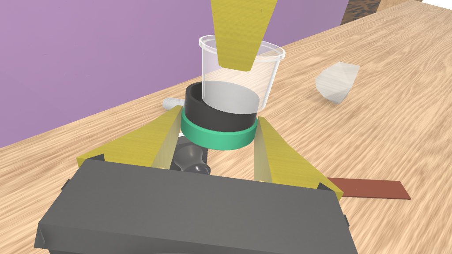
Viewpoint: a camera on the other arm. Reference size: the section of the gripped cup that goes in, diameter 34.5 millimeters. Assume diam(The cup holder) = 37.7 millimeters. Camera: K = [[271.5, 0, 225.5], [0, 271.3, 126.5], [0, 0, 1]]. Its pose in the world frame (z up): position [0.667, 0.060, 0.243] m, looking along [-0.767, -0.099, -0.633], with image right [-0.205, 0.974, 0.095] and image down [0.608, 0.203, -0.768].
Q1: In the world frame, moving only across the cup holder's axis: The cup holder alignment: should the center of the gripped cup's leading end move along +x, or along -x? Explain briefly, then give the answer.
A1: Move right ≈ -6.3 mm, along [-0.12, 0.99, -0.02]
Move farther from the camera ≈ 7.5 mm, along [-0.97, -0.12, -0.19]
x: -6.3 × -0.12 + 7.5 × -0.97 = -6.5 mm
Answer: -x
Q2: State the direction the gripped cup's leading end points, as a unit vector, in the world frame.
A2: [0.19, 0.00, -0.98]
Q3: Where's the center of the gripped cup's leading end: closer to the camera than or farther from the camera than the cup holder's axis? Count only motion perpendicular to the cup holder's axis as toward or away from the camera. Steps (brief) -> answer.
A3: Leading end at [233, 99], cup holder at [223, 93]
Gap along the axis ≈ 0.6 mm
Pushed straight in, it lands at [233, 100]
Its miss has a component of 5.2 px closer to the camera
Scale that way ≈ 0.69 px/mm
Offset = 5.2 / 0.69 = 7.5 mm
Answer: Closer
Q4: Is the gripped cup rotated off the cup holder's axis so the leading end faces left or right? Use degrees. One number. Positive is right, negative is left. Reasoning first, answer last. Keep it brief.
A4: Leading end at [233, 99]
10 mm back along its center line: [236, 82]
If it were straight, that would be at [236, 82]
The difference has a component of 0.0 px left
At about 1.91 px/mm, that's 0.0 / 1.91 = 0.0 mm
Its rear end leans asin(0.0 / 10) = 0° that way
Answer: 0
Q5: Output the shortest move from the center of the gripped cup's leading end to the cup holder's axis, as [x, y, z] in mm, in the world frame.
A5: [-6.5, -7.2, -1.2]
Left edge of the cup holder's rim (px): [190, 89]
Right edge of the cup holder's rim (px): [255, 98]
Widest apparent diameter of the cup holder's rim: 67 px
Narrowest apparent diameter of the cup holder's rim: 25 px
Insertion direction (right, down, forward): [-0.13, 0.87, 0.48]
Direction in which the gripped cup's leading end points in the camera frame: [-0.13, 0.87, 0.48]
